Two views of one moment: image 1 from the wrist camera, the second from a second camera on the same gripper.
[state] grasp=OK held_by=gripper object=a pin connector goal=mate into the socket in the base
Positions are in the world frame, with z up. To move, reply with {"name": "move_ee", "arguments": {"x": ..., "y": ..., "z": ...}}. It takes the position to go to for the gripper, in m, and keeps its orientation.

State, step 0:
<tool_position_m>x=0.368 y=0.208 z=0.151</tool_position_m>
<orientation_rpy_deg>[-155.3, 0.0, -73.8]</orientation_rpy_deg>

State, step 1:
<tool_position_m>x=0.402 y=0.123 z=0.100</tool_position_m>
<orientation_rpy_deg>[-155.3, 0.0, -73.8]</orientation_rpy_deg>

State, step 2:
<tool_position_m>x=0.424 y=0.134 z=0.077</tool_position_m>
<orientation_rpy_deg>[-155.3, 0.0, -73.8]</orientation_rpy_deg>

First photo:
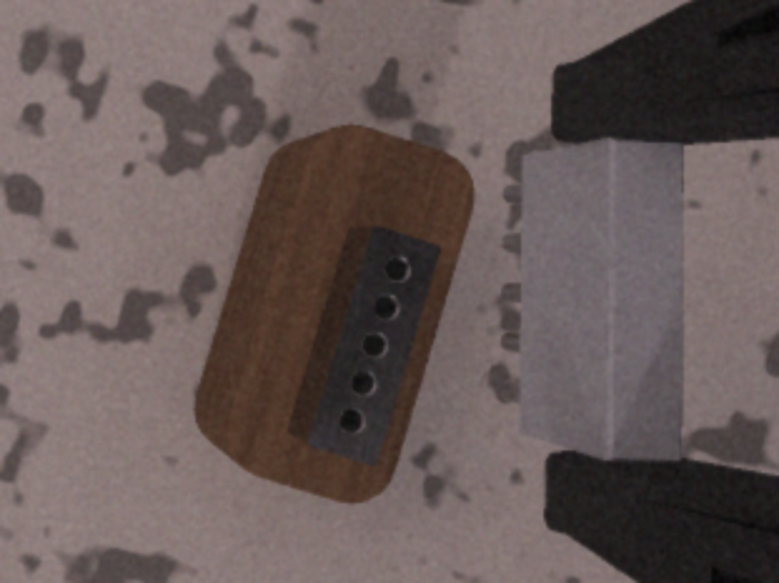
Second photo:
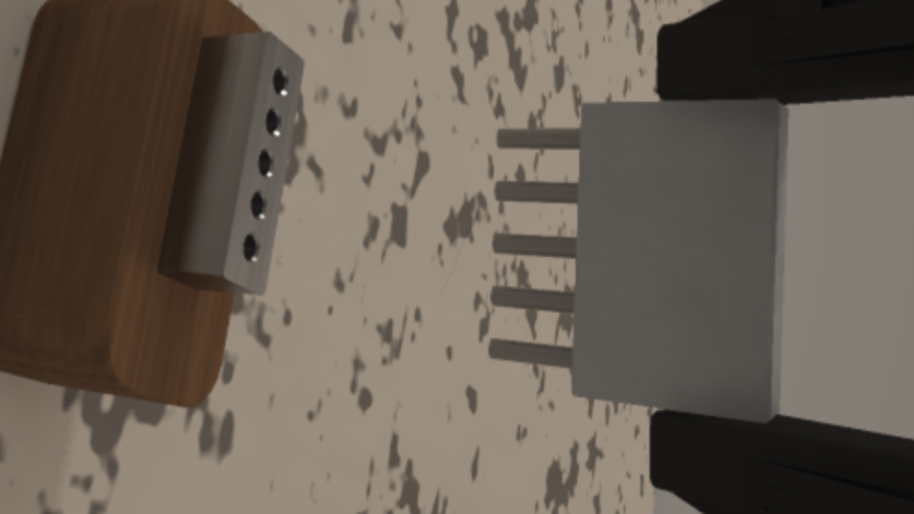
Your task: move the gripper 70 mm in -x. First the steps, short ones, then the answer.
Now at x=0.424 y=0.134 z=0.077
Move by x=-0.070 y=0.000 z=0.000
x: 0.424 - 0.070 = 0.354
y: 0.134 + 0.000 = 0.134
z: 0.077 + 0.000 = 0.077
So: {"name": "move_ee", "arguments": {"x": 0.354, "y": 0.134, "z": 0.077}}

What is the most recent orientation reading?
[-155.3, 0.0, -73.8]

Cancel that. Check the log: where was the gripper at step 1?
x=0.402 y=0.123 z=0.100

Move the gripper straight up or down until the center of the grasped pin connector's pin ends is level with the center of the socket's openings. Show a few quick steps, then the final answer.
Now at x=0.424 y=0.134 z=0.077
Move by x=0.000 y=0.000 z=-0.028
x: 0.424 + 0.000 = 0.424
y: 0.134 + 0.000 = 0.134
z: 0.077 - 0.028 = 0.049
So: {"name": "move_ee", "arguments": {"x": 0.424, "y": 0.134, "z": 0.049}}
